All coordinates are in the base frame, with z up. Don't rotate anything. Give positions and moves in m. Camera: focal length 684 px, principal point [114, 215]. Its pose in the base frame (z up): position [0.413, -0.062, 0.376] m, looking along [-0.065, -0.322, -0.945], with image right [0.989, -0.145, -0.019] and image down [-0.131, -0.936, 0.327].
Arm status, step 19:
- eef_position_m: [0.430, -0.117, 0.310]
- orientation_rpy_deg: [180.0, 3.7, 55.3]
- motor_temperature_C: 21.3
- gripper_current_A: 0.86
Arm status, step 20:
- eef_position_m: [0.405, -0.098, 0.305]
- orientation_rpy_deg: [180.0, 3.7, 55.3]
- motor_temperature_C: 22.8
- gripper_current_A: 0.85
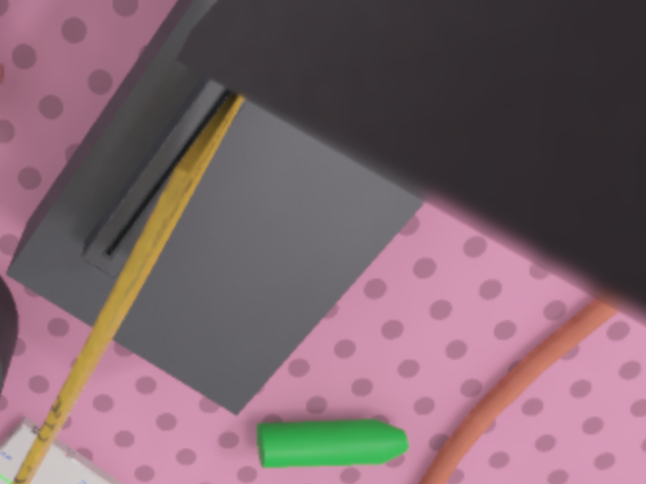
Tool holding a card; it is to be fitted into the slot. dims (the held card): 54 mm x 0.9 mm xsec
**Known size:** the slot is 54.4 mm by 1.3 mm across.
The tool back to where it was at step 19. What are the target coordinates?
[0.430, -0.117, 0.310]
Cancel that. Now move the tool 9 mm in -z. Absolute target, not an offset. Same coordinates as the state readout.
[0.405, -0.098, 0.296]
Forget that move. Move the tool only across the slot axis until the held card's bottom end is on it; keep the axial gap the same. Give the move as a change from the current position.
[-0.003, 0.000, 0.000]
